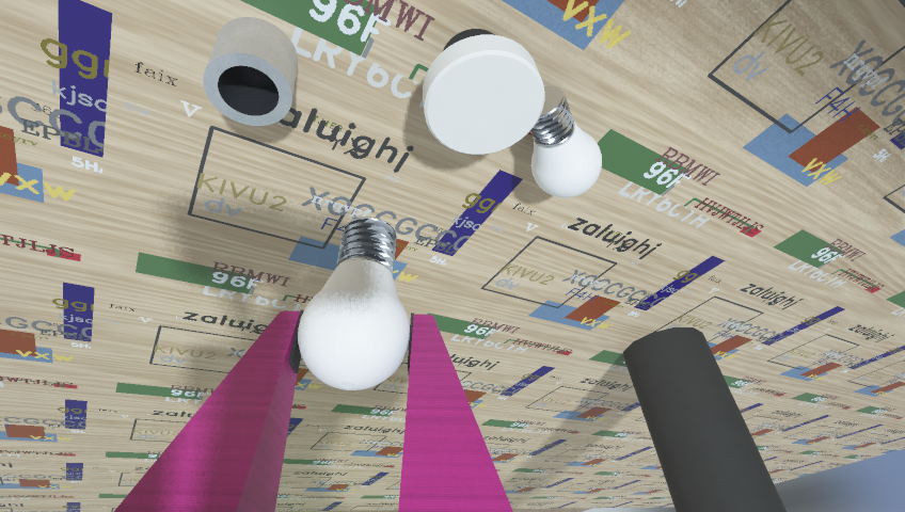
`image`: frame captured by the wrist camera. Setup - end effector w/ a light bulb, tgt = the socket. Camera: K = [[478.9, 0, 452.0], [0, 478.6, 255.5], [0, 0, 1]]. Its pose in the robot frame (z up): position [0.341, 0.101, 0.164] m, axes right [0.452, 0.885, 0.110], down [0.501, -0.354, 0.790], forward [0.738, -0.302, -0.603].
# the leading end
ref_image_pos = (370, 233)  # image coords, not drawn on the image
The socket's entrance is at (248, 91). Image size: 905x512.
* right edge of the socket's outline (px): (278, 97)
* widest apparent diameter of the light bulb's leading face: 49 px
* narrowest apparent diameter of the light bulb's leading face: 31 px
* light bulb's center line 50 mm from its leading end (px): (347, 384)
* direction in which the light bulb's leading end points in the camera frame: [0.01, -0.79, 0.62]

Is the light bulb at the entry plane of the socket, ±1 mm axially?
no
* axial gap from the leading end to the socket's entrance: 42.9 mm
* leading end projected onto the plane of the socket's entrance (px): (369, 144)
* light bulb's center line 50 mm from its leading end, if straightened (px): (371, 384)

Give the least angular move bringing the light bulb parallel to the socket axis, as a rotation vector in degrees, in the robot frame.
[-6, 4, 0]

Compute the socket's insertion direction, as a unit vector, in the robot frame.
[0.00, 0.00, -1.00]

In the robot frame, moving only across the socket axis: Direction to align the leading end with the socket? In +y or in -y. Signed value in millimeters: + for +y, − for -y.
-20.2

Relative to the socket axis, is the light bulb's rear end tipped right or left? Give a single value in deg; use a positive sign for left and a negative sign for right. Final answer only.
6.6

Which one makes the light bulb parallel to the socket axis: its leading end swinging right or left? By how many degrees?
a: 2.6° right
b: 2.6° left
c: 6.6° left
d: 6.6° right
c

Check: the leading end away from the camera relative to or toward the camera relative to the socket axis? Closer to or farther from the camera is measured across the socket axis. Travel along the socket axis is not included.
away

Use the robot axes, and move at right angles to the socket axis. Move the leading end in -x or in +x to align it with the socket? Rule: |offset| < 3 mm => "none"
-x
